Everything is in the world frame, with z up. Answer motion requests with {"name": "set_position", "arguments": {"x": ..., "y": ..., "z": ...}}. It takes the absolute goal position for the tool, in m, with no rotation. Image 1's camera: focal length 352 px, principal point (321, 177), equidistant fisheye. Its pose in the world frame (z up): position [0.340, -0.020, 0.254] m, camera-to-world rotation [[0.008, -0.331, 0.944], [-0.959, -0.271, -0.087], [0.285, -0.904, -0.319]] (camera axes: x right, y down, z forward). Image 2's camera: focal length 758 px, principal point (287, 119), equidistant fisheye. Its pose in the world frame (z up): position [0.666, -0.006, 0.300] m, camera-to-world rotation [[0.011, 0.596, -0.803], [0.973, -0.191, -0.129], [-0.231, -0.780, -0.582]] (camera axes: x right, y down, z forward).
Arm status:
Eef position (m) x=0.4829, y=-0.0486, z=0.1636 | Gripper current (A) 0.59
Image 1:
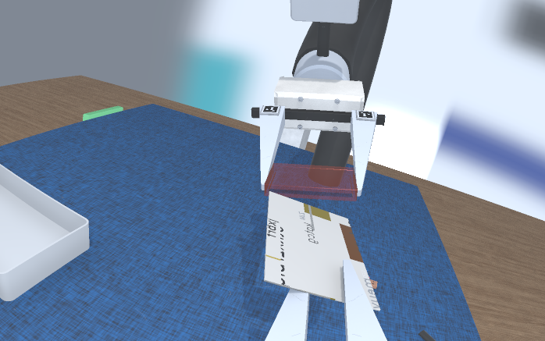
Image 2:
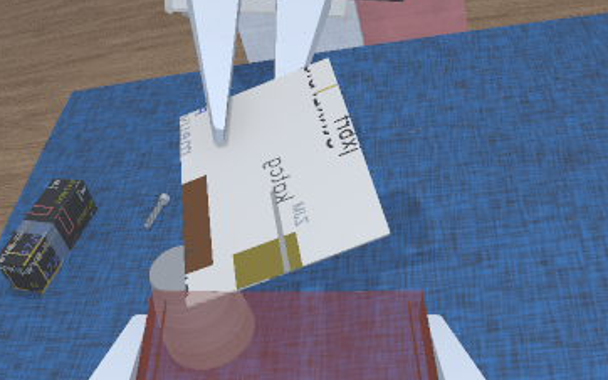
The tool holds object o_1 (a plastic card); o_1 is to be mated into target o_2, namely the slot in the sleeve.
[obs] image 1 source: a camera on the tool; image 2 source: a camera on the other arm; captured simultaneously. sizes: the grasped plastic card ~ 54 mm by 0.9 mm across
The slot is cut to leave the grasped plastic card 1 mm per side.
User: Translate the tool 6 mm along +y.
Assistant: {"name": "set_position", "arguments": {"x": 0.4829, "y": -0.0426, "z": 0.1636}}
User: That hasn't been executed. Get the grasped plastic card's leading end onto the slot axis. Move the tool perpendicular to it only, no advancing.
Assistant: {"name": "set_position", "arguments": {"x": 0.4828, "y": -0.0478, "z": 0.1664}}
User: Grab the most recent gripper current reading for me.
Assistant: 0.59 A
